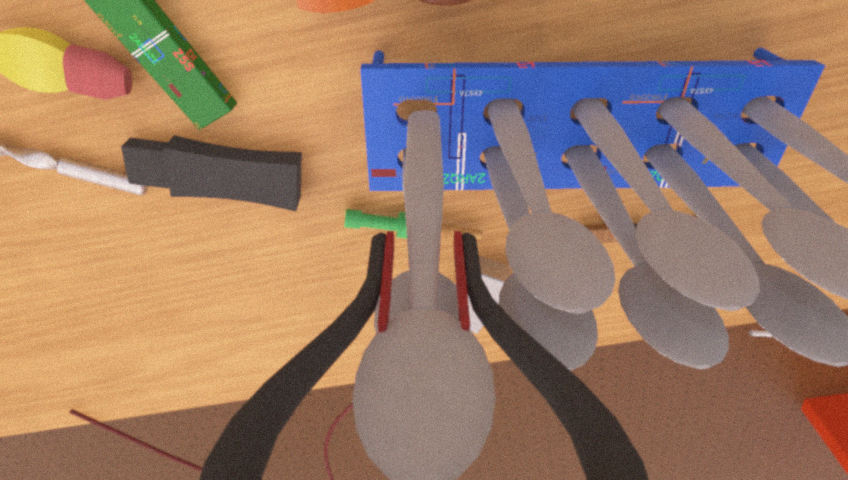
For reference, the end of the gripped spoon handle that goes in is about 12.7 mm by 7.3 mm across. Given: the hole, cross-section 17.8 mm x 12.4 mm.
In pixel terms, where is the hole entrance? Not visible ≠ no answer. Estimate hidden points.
(416, 113)
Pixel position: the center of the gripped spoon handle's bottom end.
(423, 115)
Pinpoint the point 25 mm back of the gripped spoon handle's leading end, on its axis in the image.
(423, 143)
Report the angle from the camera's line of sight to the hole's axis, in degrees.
23
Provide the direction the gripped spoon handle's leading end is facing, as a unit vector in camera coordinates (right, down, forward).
[0.00, -0.60, 0.80]
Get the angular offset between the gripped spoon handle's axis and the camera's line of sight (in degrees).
23
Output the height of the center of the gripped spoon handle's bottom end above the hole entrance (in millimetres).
7.5
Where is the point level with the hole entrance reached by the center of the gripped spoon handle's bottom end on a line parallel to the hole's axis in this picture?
(423, 108)
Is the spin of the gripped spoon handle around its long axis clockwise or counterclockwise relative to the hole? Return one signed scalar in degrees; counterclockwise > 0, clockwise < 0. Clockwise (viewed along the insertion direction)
2
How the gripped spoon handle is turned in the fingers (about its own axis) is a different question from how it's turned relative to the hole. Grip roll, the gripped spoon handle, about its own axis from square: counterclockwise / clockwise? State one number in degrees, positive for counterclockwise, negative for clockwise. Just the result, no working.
2
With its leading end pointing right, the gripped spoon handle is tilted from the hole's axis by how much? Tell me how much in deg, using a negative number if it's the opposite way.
1
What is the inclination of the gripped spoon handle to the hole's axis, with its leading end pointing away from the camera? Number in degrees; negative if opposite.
0
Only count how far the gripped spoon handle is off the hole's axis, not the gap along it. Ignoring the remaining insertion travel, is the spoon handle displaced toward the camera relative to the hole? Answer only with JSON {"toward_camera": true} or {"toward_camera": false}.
{"toward_camera": true}
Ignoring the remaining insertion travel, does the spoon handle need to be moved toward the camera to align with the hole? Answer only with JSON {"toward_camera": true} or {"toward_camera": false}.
{"toward_camera": false}
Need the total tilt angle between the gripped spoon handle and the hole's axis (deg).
1
